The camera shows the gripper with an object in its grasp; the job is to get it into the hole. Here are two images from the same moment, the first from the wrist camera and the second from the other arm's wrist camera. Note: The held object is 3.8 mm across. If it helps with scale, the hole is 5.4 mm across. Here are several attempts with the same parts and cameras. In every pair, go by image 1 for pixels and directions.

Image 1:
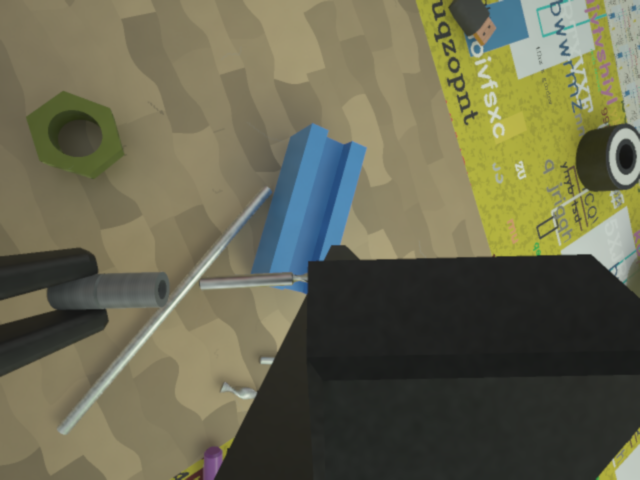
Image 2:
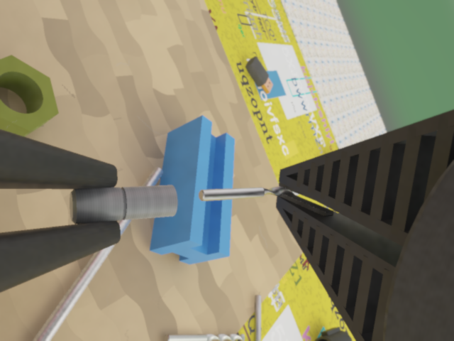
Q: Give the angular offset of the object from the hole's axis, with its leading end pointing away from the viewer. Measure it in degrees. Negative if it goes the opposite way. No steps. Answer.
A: -4

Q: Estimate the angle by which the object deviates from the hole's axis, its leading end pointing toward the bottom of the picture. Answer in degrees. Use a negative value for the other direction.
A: 2
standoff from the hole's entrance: 10.3 mm

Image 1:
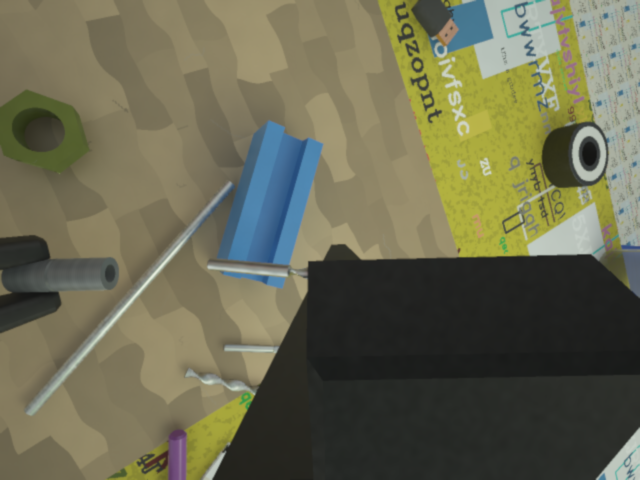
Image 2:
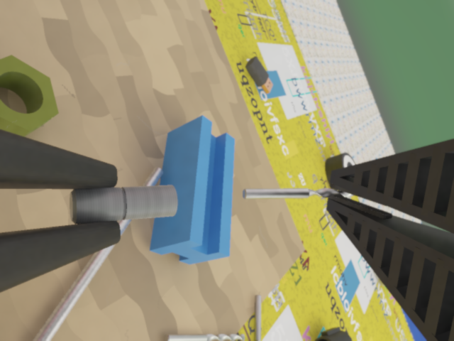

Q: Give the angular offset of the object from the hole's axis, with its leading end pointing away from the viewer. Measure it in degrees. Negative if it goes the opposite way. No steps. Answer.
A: 10

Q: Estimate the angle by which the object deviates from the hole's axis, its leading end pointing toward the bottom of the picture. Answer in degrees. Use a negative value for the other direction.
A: -7
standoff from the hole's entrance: 28.4 mm

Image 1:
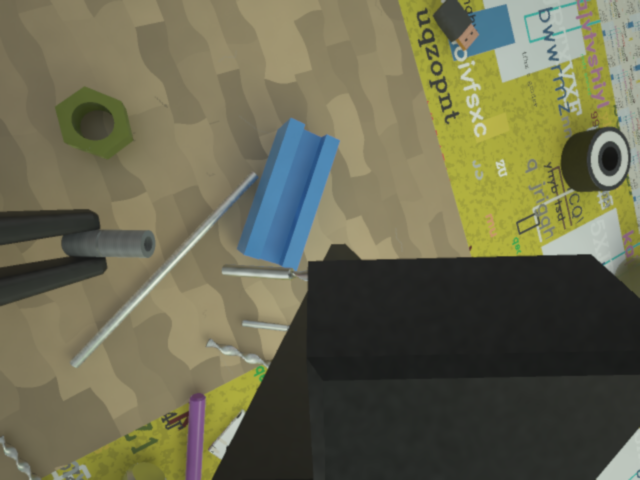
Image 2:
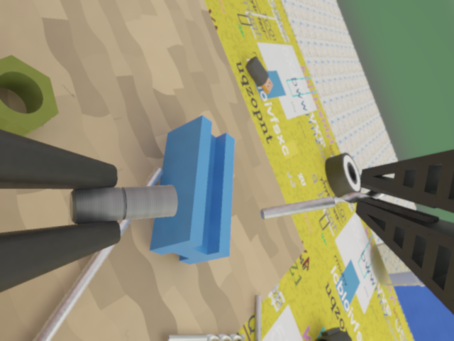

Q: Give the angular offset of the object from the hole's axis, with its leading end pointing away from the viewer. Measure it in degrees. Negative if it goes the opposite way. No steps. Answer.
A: 21

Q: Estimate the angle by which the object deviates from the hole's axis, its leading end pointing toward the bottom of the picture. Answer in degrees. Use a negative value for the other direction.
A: -1
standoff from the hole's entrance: 28.8 mm

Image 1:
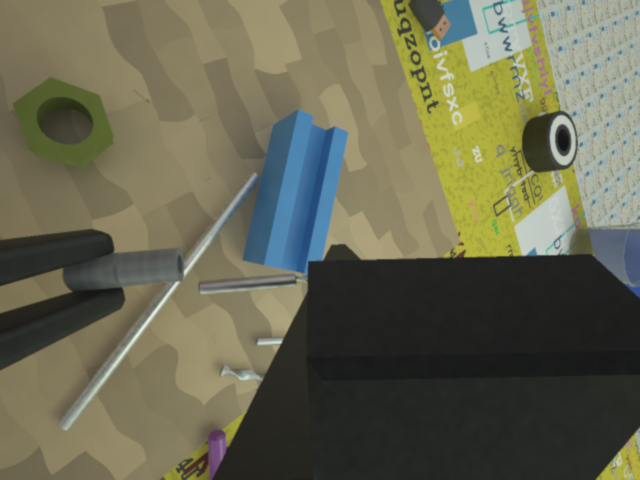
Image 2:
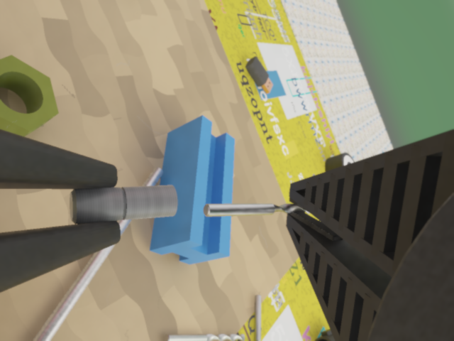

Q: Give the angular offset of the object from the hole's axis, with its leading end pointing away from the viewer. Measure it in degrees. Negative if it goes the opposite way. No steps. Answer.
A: -6

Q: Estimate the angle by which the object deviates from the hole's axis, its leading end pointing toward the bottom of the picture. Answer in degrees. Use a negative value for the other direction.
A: -1
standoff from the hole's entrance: 6.6 mm
